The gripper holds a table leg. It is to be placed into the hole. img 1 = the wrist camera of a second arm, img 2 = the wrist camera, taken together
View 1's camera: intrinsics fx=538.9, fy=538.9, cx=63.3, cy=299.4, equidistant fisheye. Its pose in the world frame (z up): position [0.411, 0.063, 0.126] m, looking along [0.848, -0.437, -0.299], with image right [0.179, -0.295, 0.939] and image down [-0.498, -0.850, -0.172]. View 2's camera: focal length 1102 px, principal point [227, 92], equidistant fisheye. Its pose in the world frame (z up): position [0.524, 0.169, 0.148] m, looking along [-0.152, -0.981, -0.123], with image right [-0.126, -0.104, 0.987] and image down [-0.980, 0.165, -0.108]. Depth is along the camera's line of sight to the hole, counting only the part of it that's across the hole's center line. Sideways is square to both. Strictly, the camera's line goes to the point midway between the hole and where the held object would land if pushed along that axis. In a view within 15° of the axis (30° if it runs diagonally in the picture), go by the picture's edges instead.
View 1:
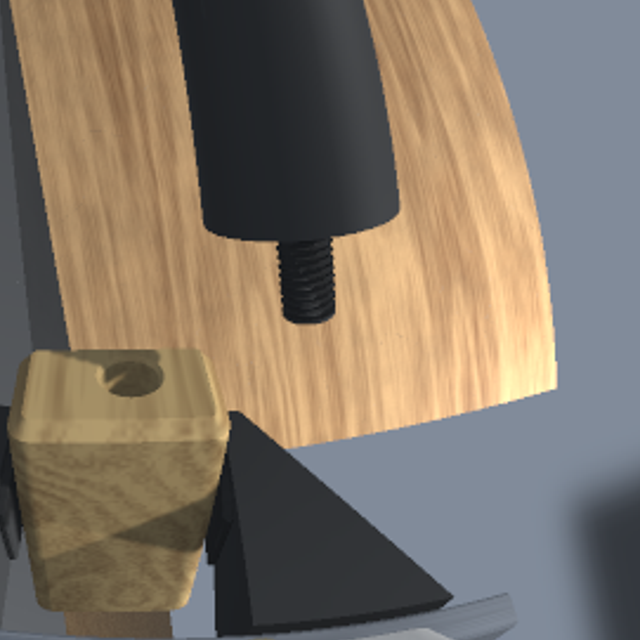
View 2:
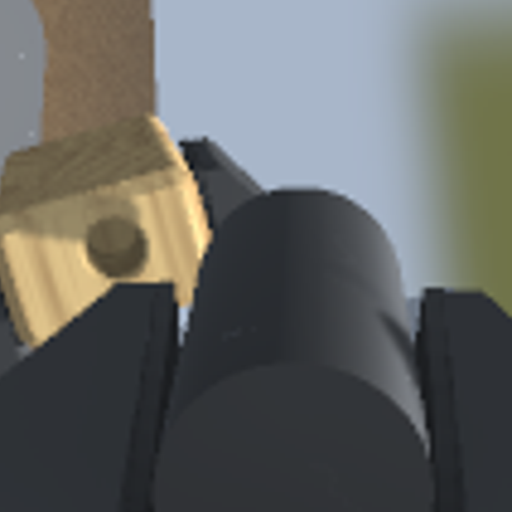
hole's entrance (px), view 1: [130, 375]
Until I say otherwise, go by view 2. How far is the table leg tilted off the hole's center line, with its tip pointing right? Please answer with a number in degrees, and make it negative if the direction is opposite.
9.1
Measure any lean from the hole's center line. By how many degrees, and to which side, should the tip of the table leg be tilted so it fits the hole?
9.1° to the left
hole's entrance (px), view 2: [115, 250]
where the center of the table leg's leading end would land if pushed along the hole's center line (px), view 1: [290, 394]
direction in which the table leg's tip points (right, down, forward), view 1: [0.22, 0.92, 0.34]
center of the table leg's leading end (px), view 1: [308, 313]
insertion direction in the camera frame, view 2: [-0.15, -0.13, 0.98]
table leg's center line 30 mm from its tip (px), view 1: [285, 92]
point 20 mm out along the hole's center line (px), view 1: [132, 259]
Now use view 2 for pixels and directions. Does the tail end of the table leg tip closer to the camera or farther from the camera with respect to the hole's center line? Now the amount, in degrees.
closer, 10.7°
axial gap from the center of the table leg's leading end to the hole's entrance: 14 mm
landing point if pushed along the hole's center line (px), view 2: [279, 240]
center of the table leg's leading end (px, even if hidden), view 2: [299, 267]
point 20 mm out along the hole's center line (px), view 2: [123, 290]
